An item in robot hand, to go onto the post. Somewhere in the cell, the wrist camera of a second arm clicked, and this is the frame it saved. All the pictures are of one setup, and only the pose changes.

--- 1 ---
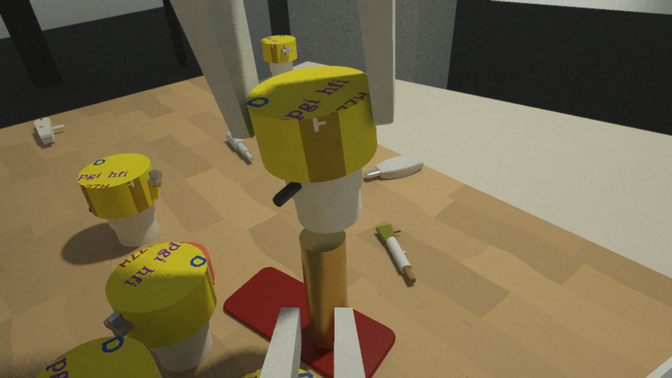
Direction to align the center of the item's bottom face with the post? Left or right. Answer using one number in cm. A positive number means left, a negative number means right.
+0.34
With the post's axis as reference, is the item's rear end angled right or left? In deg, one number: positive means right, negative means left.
-5
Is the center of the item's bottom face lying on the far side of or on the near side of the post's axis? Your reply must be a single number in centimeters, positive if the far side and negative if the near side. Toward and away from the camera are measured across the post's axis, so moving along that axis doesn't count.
-0.14
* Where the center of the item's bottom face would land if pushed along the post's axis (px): (331, 237)

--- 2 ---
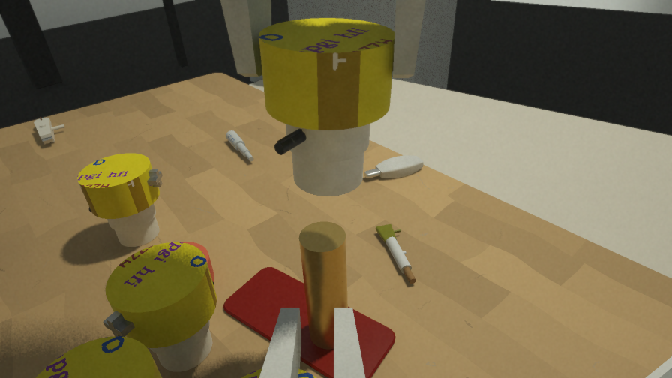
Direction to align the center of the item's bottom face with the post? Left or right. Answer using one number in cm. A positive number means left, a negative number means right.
+0.35
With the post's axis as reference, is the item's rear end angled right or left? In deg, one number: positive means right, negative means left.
+2
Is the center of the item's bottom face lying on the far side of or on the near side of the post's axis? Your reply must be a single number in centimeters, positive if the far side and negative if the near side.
-0.23
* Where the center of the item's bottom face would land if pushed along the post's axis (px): (331, 239)

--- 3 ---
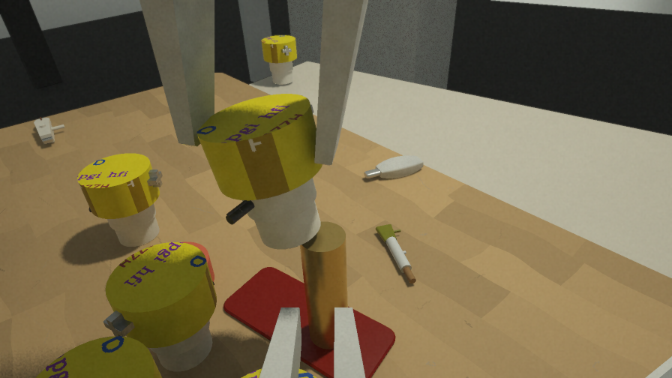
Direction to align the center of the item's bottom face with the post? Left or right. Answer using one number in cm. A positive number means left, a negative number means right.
-1.19
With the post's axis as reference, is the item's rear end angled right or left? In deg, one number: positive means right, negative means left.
-9
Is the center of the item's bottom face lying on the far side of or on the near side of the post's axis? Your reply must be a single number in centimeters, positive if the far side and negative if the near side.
+0.35
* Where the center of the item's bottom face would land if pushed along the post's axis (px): (291, 233)

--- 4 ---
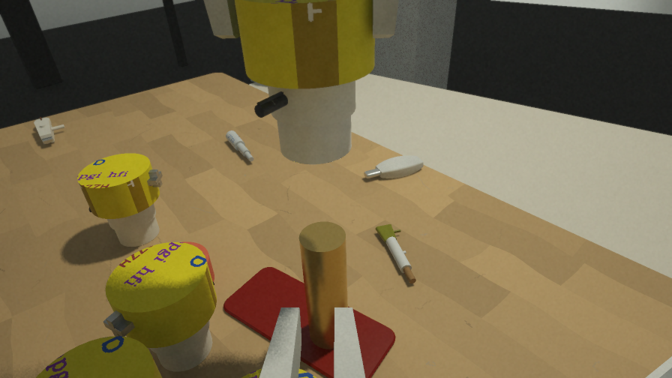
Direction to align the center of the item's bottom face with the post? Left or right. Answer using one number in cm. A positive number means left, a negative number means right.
0.00
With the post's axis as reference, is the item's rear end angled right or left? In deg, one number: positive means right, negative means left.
0
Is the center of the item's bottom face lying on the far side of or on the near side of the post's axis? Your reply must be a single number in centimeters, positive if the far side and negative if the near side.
0.00
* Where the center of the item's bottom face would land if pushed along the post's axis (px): (322, 236)

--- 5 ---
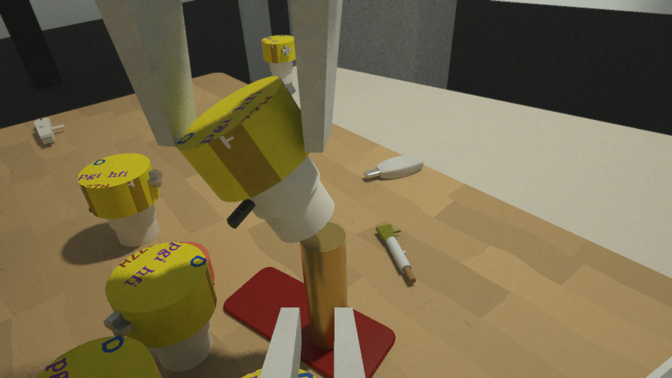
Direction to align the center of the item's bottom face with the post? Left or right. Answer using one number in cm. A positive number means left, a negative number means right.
-0.56
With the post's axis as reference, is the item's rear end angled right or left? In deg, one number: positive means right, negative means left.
-25
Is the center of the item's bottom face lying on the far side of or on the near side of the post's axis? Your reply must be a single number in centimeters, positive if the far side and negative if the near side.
-0.26
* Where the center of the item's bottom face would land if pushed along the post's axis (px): (308, 241)

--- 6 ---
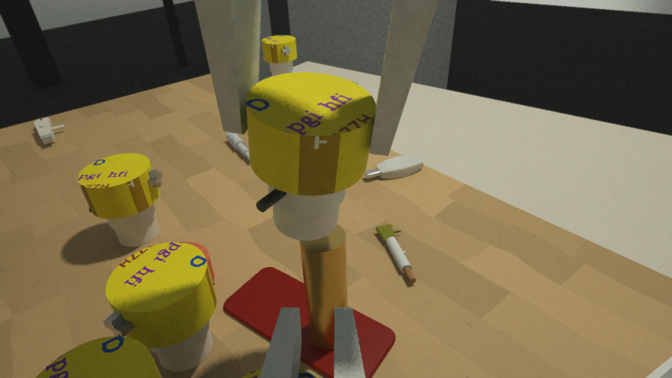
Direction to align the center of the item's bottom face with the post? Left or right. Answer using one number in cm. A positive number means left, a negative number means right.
-0.57
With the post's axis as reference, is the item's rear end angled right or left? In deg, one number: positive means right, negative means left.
+6
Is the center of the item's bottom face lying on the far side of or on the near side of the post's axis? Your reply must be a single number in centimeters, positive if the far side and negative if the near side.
-0.17
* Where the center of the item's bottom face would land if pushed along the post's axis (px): (307, 240)

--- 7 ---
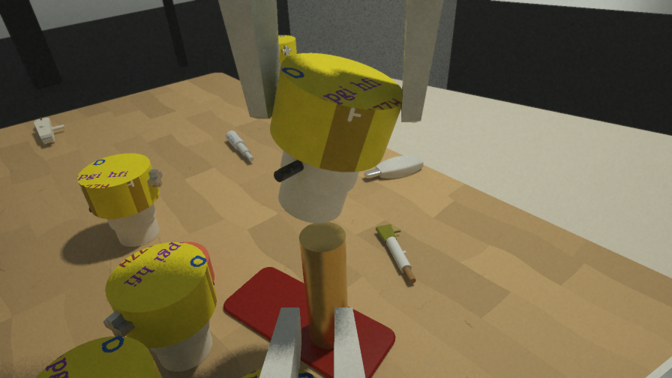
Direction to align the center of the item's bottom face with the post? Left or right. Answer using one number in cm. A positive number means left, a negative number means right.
-0.35
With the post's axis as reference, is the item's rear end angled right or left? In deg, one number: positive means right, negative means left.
+16
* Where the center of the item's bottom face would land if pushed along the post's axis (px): (313, 236)

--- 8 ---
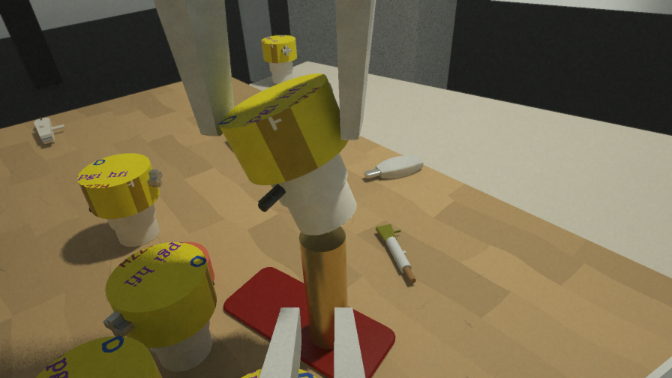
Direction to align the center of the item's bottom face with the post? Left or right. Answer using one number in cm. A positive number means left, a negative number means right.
+0.24
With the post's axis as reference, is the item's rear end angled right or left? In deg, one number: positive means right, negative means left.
-19
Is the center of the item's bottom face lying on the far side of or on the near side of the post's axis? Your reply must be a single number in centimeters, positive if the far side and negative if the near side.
+0.10
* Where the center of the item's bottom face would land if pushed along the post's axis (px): (328, 234)
